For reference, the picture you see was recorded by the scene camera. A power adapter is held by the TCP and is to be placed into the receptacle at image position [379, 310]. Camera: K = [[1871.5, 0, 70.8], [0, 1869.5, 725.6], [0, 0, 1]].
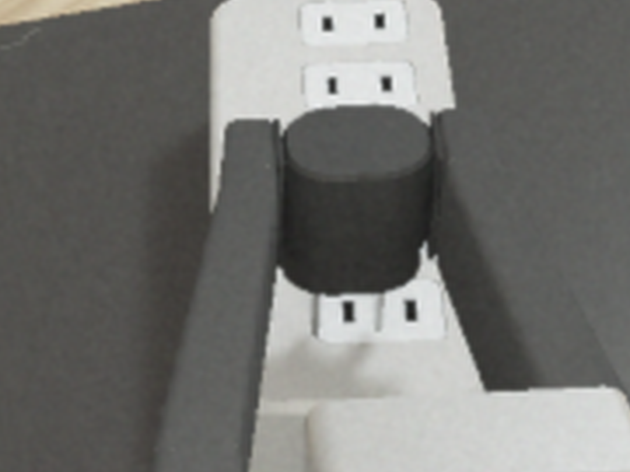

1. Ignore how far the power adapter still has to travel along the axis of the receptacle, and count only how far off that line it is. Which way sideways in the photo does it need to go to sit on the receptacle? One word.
right
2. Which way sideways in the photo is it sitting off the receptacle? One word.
left
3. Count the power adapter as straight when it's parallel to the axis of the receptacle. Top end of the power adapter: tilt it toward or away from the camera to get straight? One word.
away
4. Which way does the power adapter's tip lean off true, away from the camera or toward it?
Away
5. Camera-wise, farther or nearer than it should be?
Nearer
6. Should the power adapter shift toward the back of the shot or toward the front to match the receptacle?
Toward the back
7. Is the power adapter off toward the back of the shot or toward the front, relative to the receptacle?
Toward the front
